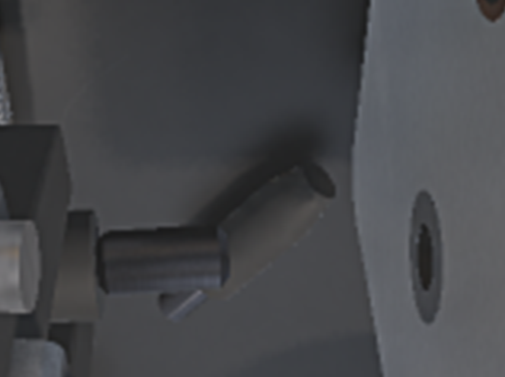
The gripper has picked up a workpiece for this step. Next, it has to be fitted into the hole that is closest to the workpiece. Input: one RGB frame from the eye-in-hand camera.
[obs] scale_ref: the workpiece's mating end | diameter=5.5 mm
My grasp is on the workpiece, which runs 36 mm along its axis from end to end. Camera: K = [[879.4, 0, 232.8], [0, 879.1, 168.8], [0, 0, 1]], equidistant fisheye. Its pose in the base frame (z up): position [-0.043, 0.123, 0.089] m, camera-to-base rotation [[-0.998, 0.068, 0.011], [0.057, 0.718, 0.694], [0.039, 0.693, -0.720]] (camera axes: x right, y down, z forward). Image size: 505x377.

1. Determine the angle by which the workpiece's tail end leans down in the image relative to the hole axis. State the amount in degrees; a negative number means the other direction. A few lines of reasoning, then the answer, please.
Tip at [227, 255]
10 mm back along its center line: [109, 263]
If it were straight, that would be at [109, 258]
The difference has a component of 5.4 px down in the image
At about 11.84 px/mm, that's 5.4 / 11.84 = 0.5 mm
Its tail end leans asin(0.5 / 10) = 3° that way, so its tip points up in the image
Final answer: 3

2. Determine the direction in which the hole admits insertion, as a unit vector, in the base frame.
[-1.00, 0.06, 0.00]

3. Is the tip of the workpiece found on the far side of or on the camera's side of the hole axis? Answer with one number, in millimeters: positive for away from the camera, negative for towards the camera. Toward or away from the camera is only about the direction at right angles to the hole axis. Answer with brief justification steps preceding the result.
Tip at [227, 255], hole at [425, 257]
Gap along the axis ≈ 16.9 mm
Pushed straight in, it lands at [423, 248]
Its miss has a component of 1.7 px away from the camera
Scale that way ≈ 2.77 px/mm
Offset = 1.7 / 2.77 = 0.6 mm
Final answer: 0.6

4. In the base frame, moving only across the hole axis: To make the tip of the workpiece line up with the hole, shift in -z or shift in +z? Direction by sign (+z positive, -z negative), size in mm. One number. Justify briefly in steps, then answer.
Move down in the image ≈ 0.8 mm, along [0.04, 0.64, 0.76]
Move away from the camera ≈ -0.6 mm, along [0.04, 0.76, -0.64]
z: 0.8 × 0.76 + -0.6 × -0.64 = 1.0 mm
Final answer: 1.0

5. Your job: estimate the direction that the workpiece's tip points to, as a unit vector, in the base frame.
[-1.00, 0.06, -0.06]

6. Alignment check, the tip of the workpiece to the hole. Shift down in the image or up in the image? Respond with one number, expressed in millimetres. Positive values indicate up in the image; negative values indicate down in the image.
-0.8

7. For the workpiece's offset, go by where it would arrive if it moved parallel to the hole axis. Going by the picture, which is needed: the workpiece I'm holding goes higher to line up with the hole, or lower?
lower
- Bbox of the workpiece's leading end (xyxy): [225, 232, 229, 277]
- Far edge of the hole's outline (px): [417, 257]
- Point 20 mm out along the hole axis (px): [190, 265]
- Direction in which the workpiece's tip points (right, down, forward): [0.99, -0.07, 0.08]
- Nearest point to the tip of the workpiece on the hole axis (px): [228, 264]
